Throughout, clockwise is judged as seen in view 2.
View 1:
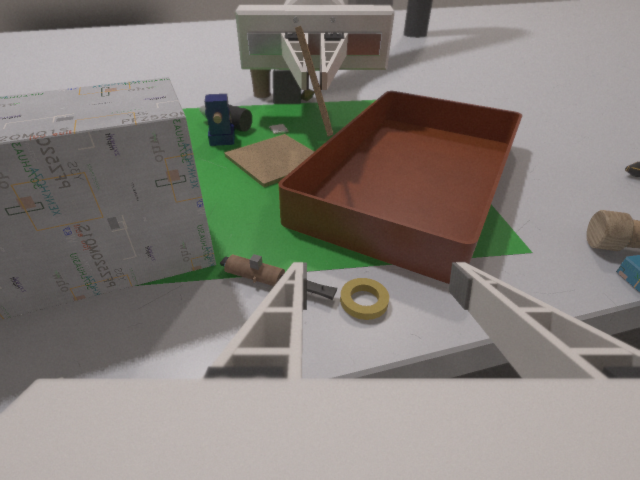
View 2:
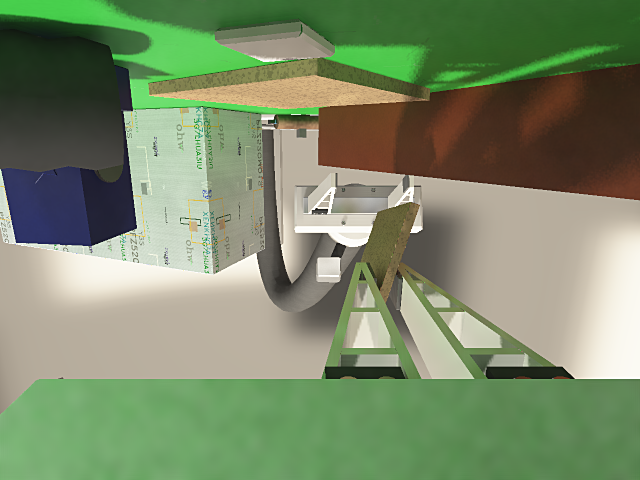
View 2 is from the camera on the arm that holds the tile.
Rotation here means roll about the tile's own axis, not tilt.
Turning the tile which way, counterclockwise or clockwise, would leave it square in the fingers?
Counterclockwise
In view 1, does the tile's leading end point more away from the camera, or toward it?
Toward
